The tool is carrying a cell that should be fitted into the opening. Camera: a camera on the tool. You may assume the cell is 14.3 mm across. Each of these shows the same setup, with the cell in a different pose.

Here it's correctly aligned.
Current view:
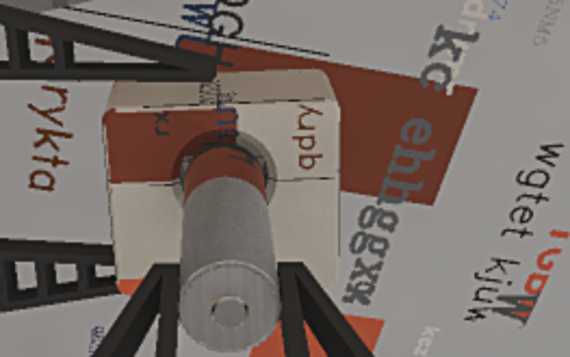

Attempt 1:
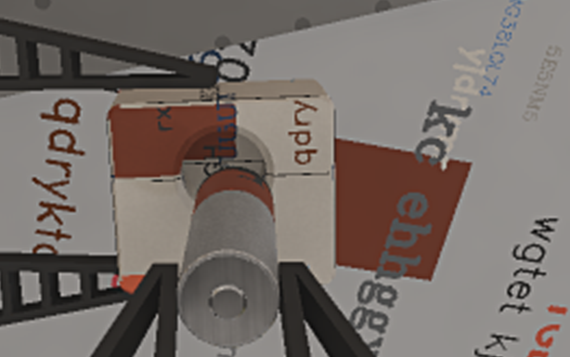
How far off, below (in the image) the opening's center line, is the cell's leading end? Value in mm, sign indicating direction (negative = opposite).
3.7
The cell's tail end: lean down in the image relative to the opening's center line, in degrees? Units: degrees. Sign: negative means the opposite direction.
0
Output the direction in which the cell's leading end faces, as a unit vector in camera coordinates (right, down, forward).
[0.04, -0.29, 0.96]

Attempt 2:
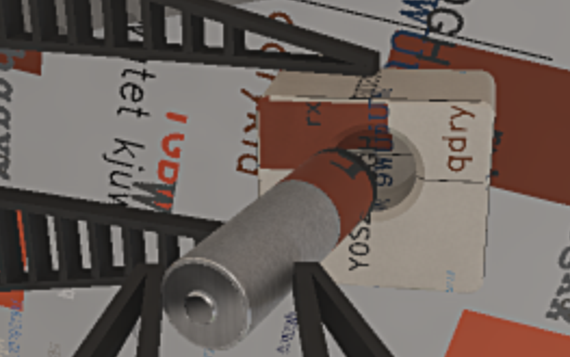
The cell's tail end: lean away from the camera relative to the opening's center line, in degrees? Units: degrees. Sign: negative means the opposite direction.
4
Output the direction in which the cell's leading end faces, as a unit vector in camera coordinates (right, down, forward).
[0.48, -0.37, 0.80]

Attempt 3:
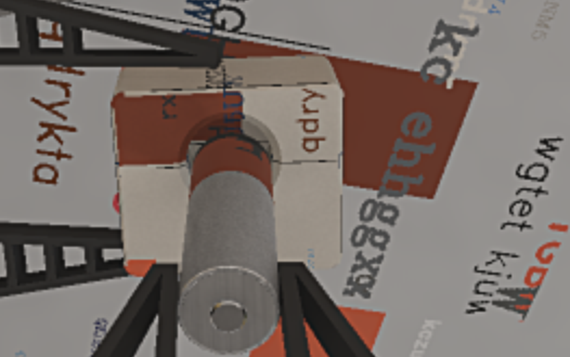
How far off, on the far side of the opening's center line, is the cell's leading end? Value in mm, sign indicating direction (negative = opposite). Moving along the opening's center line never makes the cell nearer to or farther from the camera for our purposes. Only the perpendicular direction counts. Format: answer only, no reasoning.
-0.8
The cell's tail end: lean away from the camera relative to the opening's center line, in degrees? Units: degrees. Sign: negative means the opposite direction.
3
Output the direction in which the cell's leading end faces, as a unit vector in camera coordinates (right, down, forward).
[0.03, -0.45, 0.89]

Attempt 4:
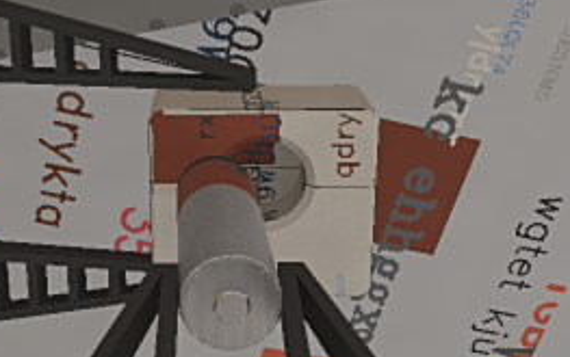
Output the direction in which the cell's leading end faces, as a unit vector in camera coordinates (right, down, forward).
[-0.04, -0.34, 0.94]

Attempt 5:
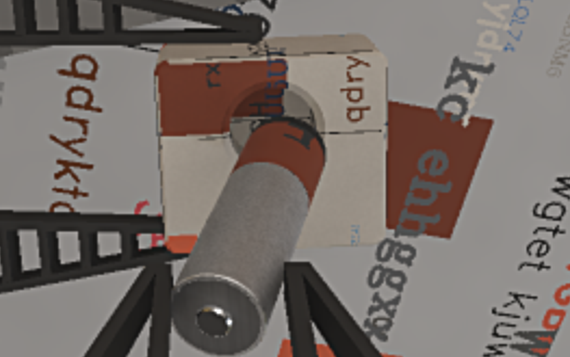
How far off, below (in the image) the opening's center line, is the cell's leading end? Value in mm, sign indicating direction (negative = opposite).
1.5
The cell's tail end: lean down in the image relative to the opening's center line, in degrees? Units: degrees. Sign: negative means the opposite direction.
13
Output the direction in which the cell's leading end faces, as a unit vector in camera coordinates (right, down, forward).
[0.26, -0.53, 0.81]

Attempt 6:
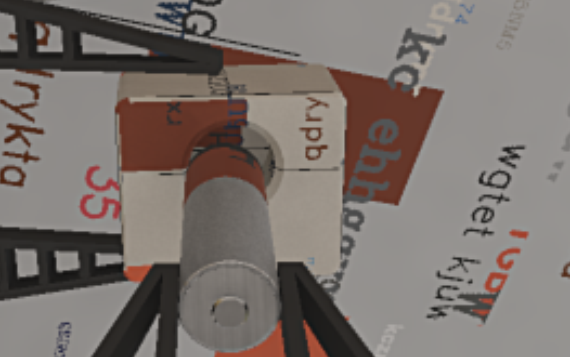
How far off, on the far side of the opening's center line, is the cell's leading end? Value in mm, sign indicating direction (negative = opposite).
-0.4
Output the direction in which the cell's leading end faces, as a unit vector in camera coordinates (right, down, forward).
[0.00, -0.40, 0.91]
